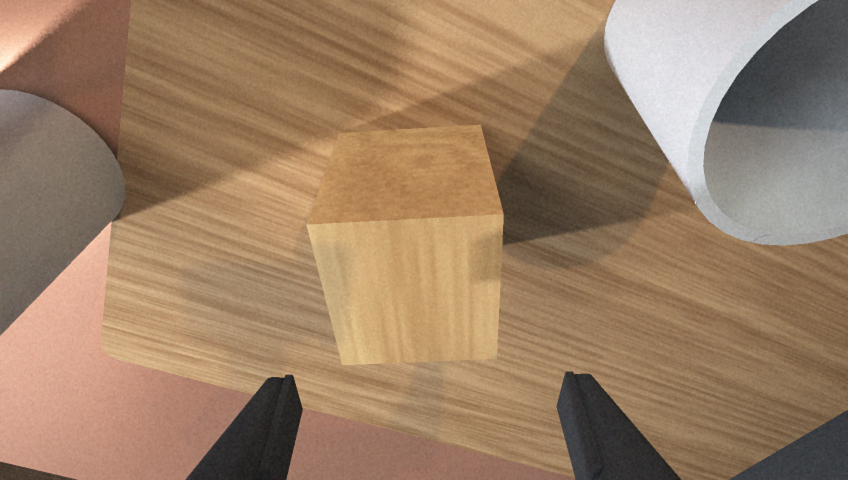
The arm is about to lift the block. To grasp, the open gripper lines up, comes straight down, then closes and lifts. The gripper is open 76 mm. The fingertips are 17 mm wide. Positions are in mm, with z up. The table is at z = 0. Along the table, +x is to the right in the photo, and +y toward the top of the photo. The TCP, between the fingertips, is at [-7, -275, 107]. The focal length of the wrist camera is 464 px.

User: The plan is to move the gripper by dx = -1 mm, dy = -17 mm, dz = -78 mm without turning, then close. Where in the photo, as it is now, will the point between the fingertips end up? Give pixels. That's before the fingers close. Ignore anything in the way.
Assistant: [423, 265]

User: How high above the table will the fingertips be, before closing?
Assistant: 29 mm

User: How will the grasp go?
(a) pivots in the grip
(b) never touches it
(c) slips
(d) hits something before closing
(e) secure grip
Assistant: e

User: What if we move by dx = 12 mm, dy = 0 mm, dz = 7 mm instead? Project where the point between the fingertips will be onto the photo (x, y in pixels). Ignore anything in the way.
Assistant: [472, 412]

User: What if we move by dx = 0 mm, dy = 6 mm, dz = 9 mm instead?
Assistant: [429, 402]

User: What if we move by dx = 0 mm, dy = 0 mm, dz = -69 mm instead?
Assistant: [427, 246]
